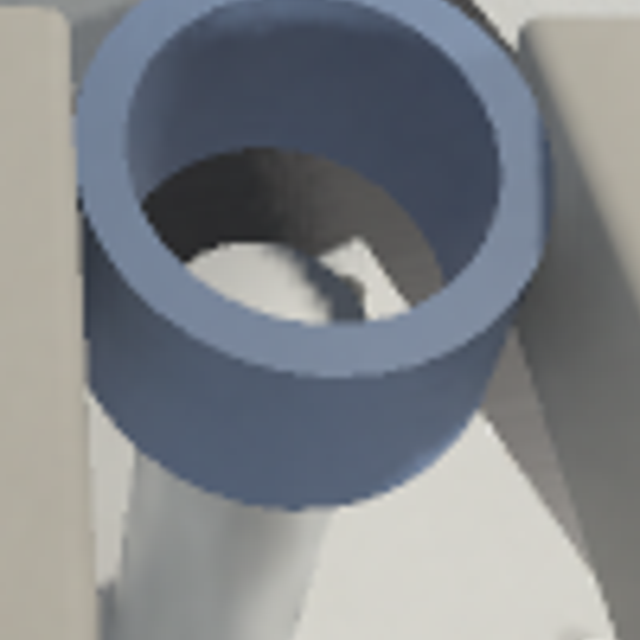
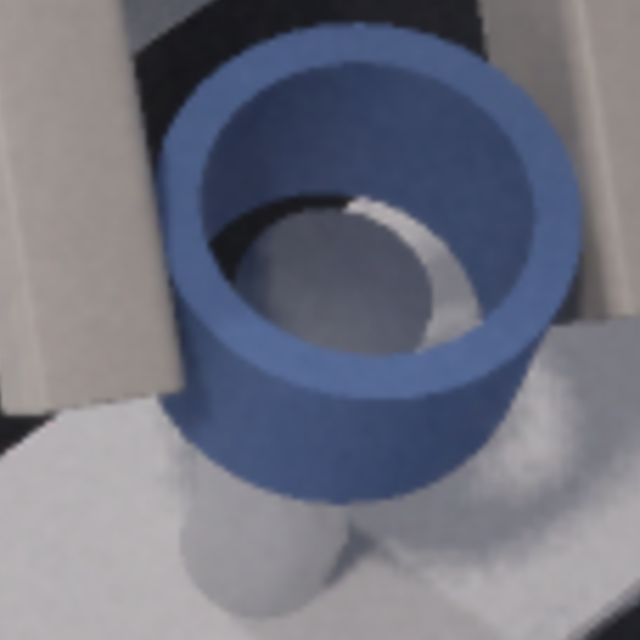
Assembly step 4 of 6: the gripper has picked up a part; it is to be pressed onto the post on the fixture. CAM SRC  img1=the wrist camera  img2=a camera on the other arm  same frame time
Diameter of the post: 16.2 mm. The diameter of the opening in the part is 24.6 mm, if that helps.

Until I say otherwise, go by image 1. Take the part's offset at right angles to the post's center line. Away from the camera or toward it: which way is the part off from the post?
away
